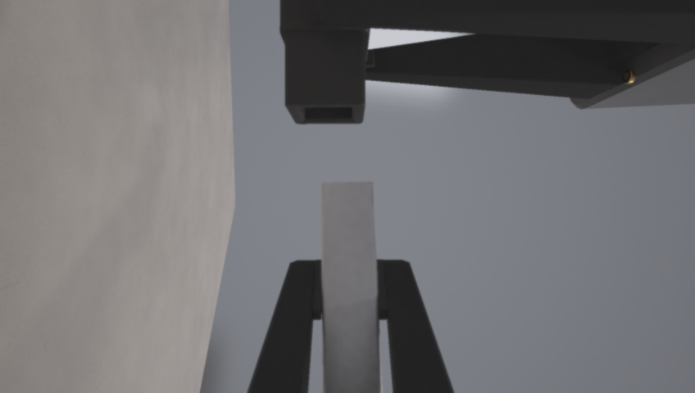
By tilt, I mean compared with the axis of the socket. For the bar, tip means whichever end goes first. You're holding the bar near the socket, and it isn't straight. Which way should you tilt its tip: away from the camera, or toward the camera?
toward
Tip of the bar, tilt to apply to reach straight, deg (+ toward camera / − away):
11.9°
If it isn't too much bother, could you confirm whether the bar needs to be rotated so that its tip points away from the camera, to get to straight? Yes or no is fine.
No
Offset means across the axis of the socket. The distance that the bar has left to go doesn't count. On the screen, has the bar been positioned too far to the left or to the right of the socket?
It has been positioned too far to the right.
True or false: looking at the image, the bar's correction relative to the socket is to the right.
False
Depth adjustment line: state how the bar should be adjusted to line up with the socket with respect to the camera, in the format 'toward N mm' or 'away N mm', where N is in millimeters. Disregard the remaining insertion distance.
away 2 mm
